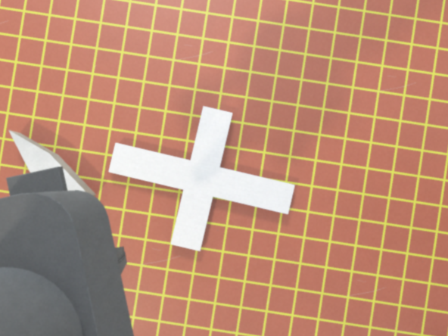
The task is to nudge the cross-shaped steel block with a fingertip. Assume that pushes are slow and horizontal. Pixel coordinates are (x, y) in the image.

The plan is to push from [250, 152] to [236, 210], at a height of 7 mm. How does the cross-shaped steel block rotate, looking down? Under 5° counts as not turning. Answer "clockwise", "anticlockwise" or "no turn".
clockwise
